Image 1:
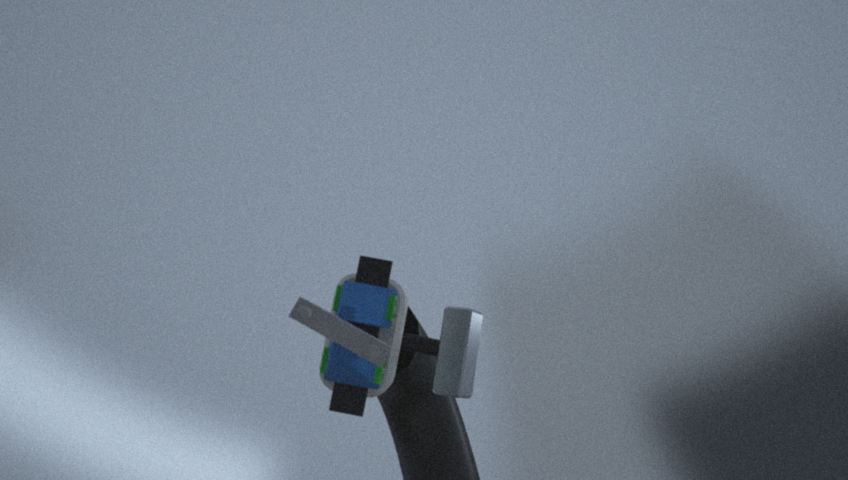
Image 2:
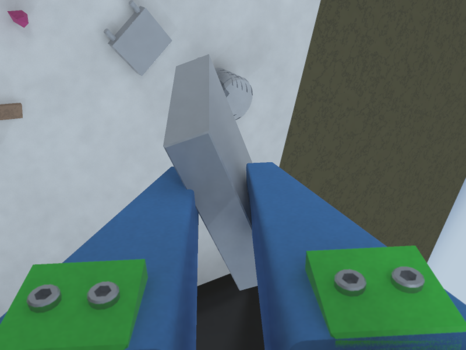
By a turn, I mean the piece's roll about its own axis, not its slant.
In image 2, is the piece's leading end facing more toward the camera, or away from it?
Away
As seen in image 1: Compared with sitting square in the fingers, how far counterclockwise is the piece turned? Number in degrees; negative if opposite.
-18
